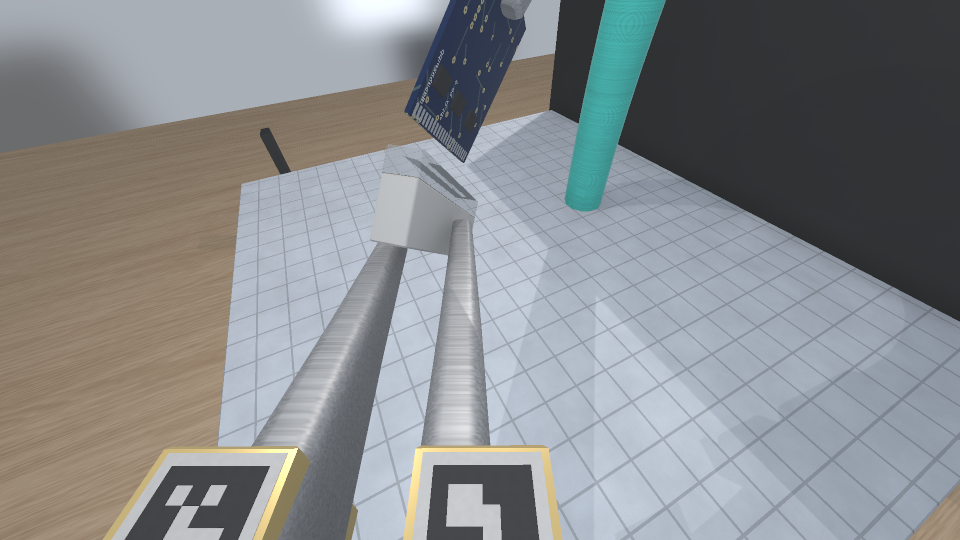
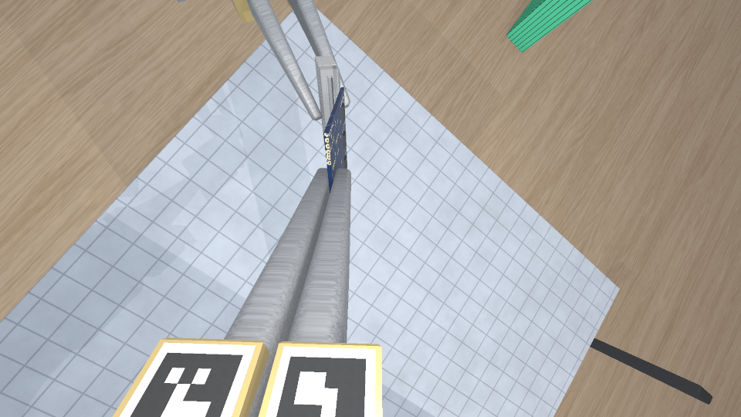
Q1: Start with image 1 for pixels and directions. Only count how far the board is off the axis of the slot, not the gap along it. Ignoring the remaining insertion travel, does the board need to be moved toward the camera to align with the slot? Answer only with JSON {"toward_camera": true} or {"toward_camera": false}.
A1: {"toward_camera": true}
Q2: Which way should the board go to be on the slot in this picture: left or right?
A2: right
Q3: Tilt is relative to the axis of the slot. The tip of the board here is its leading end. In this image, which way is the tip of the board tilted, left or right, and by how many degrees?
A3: Left, 14 degrees
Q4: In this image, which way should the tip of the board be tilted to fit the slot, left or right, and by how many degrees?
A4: Right, 14 degrees
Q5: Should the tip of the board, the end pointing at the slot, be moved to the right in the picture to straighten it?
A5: Yes
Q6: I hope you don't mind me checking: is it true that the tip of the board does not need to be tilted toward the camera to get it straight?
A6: No
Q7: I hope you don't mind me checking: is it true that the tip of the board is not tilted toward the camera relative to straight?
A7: Yes
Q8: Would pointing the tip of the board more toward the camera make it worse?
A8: No
